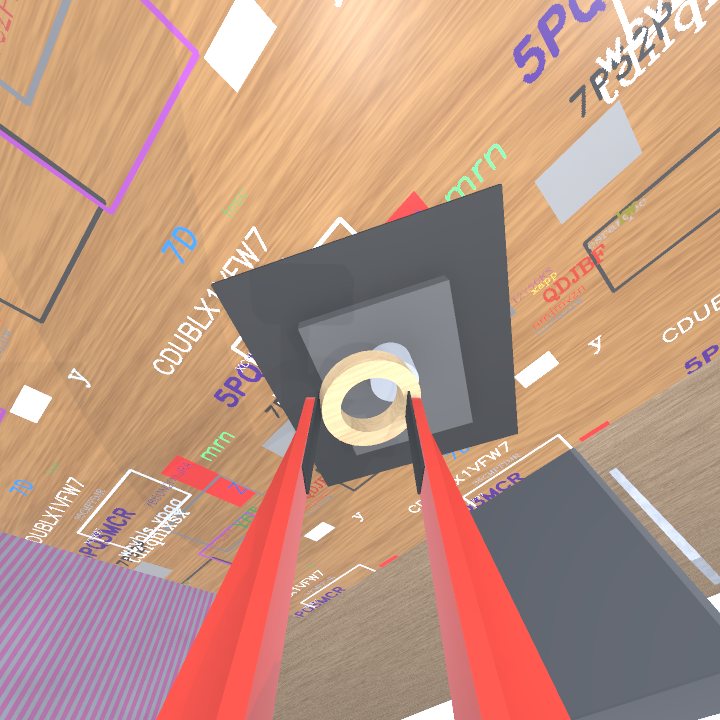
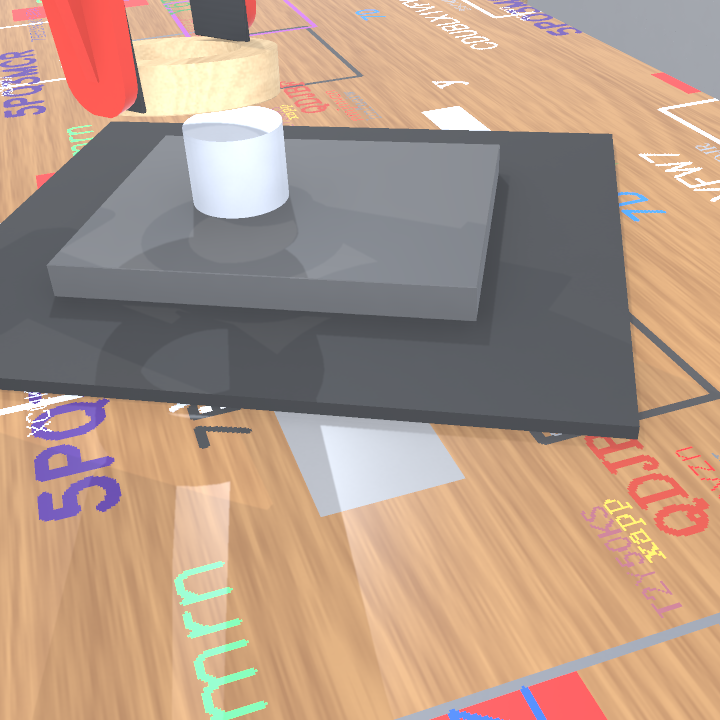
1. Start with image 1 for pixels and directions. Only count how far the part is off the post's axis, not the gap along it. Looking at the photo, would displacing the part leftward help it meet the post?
No

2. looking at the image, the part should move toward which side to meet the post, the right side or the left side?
the right side

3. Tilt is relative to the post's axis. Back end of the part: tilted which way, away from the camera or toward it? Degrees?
Toward the camera, 2°

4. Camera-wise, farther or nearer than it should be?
Nearer

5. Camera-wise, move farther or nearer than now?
Farther

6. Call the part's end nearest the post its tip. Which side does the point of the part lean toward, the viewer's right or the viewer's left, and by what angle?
The viewer's left, 8°
